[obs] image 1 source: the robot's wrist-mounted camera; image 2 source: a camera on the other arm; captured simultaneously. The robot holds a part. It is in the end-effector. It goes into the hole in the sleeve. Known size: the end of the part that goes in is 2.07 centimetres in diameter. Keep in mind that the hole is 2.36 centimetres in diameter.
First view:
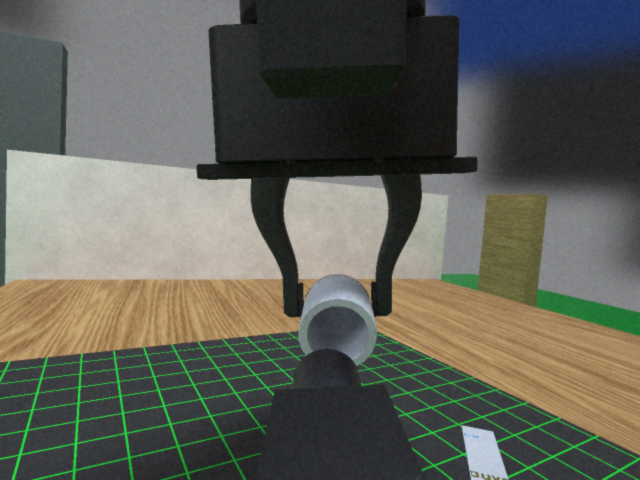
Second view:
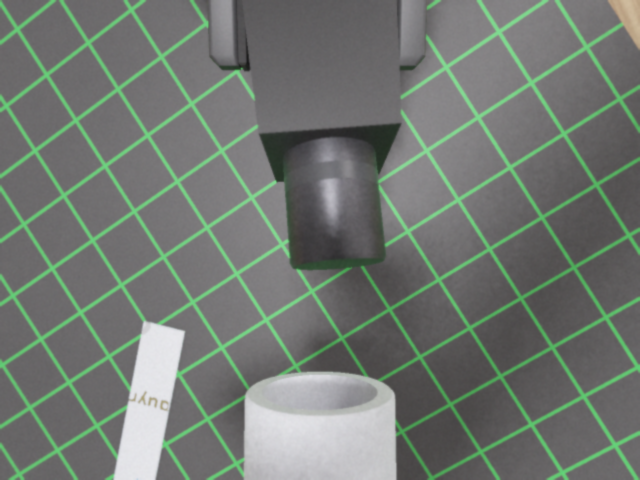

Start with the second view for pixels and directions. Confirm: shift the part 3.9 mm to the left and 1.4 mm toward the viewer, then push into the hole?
No. Swing the part's back end 4.6 degrees to the right and 4.9 degrees toward the viewer, pivoting on its tip. Then make that move, and guide it straight in.
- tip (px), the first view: [325, 375]
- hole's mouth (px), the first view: [337, 335]
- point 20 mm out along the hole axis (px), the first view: [338, 362]
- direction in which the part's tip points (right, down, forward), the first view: [-0.04, -0.29, 0.96]
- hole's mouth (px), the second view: [320, 389]
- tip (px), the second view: [338, 264]
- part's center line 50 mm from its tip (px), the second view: [320, 54]
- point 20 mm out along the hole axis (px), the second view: [320, 291]
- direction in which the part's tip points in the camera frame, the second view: [0.08, 0.98, -0.17]
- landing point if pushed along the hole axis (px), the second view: [338, 388]
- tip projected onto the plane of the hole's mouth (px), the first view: [327, 338]
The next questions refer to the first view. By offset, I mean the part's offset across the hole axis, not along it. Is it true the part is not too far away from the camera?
No
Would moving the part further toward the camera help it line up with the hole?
Yes
